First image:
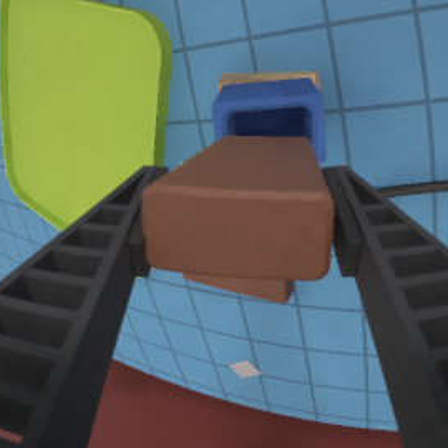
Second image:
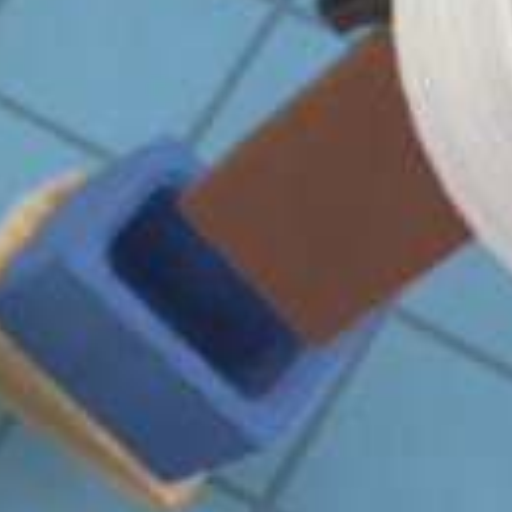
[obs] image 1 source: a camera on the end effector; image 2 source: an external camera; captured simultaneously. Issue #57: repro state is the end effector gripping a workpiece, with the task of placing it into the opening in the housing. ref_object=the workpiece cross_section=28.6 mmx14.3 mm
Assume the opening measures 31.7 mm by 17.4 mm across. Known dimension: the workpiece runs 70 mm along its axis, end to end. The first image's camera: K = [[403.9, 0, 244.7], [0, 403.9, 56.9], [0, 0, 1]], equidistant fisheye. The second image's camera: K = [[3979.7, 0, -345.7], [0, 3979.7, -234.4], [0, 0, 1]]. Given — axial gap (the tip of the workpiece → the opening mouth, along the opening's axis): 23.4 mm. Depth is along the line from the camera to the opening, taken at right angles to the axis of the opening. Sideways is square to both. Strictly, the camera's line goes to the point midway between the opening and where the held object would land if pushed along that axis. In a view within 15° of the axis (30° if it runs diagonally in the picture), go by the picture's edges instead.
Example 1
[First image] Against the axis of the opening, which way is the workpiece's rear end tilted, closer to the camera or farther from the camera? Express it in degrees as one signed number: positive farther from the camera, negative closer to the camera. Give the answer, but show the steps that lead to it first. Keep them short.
Tip at x=265, y=158
50 mm back along its center line: x=248, y=201
If it were straight, that would be at x=265, y=245
The difference has a component of 42.0 px closer to the camera
At about 4.33 px/mm, that's 42.0 / 4.33 = 9.7 mm
Its rear end leans asin(9.7 / 50) = 11° that way, so its tip points farther from the camera
Answer: -11
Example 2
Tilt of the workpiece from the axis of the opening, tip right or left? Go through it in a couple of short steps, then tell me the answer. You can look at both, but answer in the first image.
Tip at x=265, y=158
50 mm back along its center line: x=248, y=201
If it were straight, that would be at x=265, y=245
The difference has a component of 15.9 px left
At about 5.14 px/mm, that's 15.9 / 5.14 = 3.1 mm
Its rear end leans asin(3.1 / 50) = 4° that way, so its tip points right
Answer: right
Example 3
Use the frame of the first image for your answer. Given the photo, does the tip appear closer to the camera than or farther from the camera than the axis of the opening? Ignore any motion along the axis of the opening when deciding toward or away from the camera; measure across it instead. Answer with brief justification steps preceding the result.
The first image: tip at x=265, y=158, opening at x=270, y=133
The second image: tip at x=269, y=251, opening at x=216, y=289
Let g be the gap along the axis, d the offset away from the first image's camera, and s the offset to the right in the first image
s ≈ -1.9 mm
In the first image it looks 7.8 mm out along the axis: 0.3 g + 0.95 d + 0.02 s = 7.8
In the second image it looks 9.0 mm out along the axis: 0.44 g - 0.84 d + 0.31 s = 9.0
Solving: g = 23.4 mm, d = 0.9 mm
Answer: farther
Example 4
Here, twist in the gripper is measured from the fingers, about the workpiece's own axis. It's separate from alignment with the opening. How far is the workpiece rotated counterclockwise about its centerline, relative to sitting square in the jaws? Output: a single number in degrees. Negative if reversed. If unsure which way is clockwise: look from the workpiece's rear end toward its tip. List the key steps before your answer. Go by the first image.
Across its tip, its midline runs from x=223, y=156 to x=307, y=159
Square in the fingers, that would run from x=223, y=157 to x=307, y=158
So it's rolled about 1° clockwise
Answer: -1
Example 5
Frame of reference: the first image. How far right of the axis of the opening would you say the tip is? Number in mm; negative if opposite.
-1.9
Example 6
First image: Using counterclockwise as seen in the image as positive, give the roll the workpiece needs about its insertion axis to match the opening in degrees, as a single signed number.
6
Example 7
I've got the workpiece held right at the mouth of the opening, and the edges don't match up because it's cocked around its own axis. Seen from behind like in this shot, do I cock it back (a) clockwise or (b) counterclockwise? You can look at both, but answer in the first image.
b
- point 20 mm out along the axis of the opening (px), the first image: x=271, y=151
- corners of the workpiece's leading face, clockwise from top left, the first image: x=223, y=137, x=308, y=140, x=306, y=178, x=223, y=175
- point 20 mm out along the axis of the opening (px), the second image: x=273, y=261
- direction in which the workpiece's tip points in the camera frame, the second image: [-0.35, 0.47, 0.81]
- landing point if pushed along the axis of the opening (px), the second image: x=202, y=283
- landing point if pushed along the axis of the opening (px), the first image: x=264, y=136
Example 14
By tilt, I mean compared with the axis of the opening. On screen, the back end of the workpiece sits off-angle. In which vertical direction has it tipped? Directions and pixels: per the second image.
Up
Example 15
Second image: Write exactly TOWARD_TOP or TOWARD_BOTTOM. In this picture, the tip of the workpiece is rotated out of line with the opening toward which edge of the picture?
TOWARD_BOTTOM
